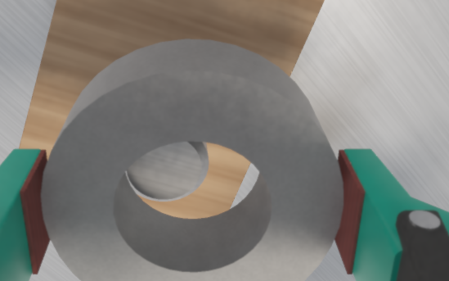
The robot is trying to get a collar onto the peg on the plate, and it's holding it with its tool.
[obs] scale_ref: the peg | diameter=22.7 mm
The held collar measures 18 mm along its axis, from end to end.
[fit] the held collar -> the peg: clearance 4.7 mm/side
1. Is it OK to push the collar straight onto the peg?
Not yet. Swing the collar's rear end 3° right, pivoting on its leading end. Move the collar 7 mm left and 5 mm farther from the camera. Then guide it straight on.
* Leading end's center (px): x=192, y=162
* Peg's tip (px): x=164, y=168
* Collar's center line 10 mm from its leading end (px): x=192, y=187
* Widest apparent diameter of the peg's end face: 75 px
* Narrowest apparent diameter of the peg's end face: 64 px
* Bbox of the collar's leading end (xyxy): [62, 39, 322, 263]
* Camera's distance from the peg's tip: 13.2 cm
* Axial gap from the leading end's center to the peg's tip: 6 mm
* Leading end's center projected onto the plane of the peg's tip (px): x=191, y=149
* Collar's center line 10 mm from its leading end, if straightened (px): x=194, y=187
